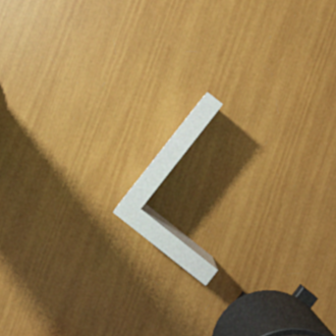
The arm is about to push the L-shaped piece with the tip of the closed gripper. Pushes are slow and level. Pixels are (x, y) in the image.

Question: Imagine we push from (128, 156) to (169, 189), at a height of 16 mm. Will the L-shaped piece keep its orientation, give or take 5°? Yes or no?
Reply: Yes
